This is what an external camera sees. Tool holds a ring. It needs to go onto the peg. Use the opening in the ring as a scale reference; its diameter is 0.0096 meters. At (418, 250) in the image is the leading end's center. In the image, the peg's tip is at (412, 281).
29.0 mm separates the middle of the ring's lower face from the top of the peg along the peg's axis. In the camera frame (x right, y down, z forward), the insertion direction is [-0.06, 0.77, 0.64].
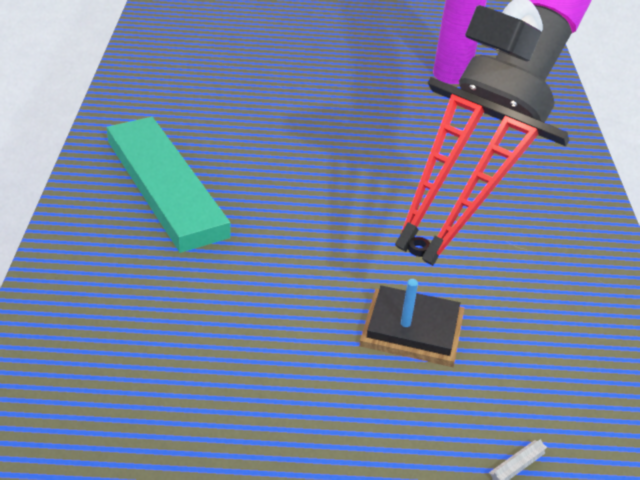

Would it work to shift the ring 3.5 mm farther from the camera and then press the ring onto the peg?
No. That move goes the wrong way. Shift the ring 3.5 mm closer to the camera. Then push it straight on.
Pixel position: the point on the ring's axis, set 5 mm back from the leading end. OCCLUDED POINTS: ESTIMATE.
(419, 244)
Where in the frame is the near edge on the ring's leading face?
(417, 256)
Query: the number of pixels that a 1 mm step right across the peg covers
1.3
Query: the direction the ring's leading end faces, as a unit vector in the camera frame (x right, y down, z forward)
[-0.06, 0.77, 0.64]
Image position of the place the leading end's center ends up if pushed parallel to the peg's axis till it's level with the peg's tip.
(413, 278)
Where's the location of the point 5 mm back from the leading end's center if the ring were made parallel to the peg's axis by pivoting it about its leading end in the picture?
(419, 244)
